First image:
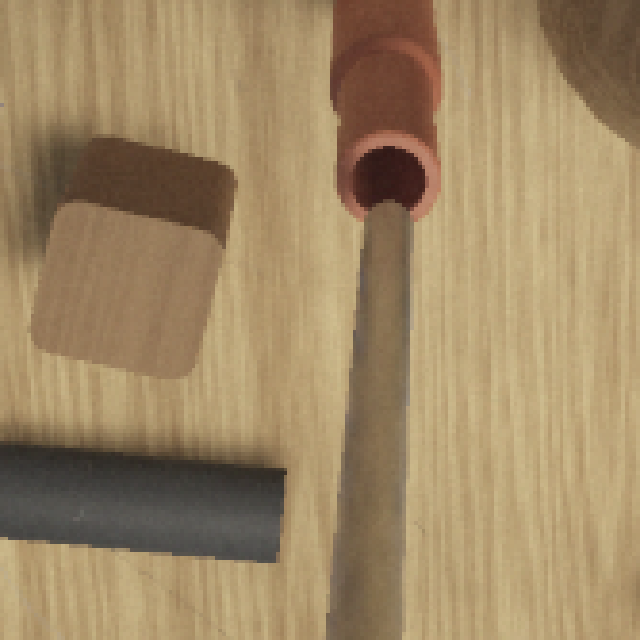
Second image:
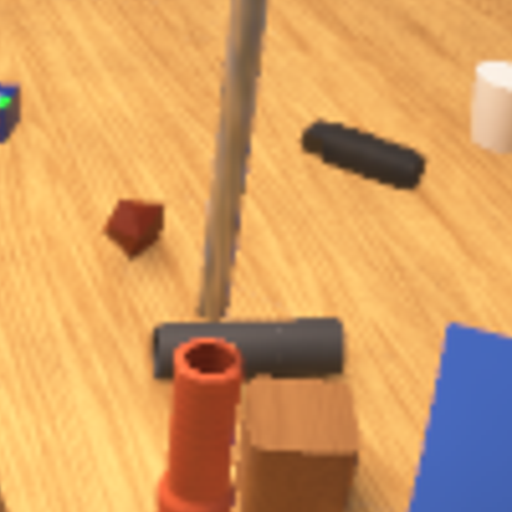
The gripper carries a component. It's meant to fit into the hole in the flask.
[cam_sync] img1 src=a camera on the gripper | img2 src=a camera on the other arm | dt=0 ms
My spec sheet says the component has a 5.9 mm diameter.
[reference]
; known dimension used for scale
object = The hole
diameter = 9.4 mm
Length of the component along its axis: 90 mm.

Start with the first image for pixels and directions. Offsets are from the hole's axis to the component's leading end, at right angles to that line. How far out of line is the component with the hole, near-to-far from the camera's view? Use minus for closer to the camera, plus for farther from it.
+1.4 mm

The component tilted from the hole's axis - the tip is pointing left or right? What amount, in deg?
Right, 2 deg

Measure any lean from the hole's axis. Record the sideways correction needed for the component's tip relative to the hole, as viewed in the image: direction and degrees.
Left, 2°

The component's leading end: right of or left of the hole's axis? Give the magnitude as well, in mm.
Left, 0.1 mm

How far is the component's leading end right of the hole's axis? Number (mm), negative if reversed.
-0.1

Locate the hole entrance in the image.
(388, 181)

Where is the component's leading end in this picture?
(388, 224)

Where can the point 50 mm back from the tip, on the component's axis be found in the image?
(374, 457)

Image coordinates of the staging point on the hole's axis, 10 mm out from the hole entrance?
(389, 215)

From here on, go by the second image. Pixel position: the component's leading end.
(211, 312)

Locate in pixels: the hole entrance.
(209, 358)

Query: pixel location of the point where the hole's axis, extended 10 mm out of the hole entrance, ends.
(213, 314)

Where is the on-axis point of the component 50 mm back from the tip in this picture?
(243, 56)

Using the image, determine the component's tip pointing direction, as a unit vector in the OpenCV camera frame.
[-0.03, 0.73, 0.69]

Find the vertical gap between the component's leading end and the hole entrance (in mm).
9.5 mm

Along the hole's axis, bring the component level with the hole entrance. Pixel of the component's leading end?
(207, 353)

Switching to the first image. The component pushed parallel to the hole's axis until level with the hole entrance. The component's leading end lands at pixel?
(387, 192)
